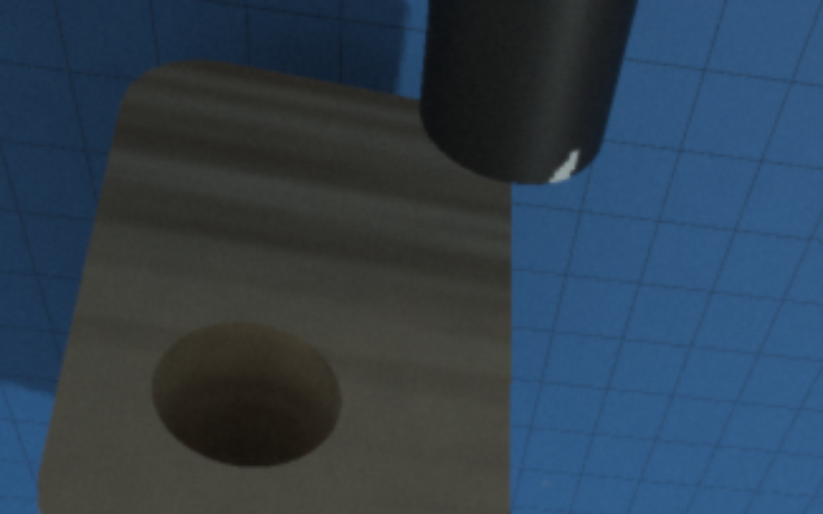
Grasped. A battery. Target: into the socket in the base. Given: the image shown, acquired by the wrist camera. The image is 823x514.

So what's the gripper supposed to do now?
Swing the battery's back end 3 degrees right, pivoting on its tip. Shift the battery 17.7 mm left and 16.5 mm towards the camera. Then guide it straight in.
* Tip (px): [511, 123]
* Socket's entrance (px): [248, 392]
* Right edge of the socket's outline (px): [340, 408]
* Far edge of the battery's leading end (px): [515, 64]
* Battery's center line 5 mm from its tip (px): [522, 61]
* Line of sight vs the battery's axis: 55 degrees
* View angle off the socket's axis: 42 degrees
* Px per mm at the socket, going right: 12.8
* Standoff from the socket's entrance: 16.0 mm
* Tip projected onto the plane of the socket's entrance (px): [474, 285]
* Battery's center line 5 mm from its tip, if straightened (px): [525, 61]
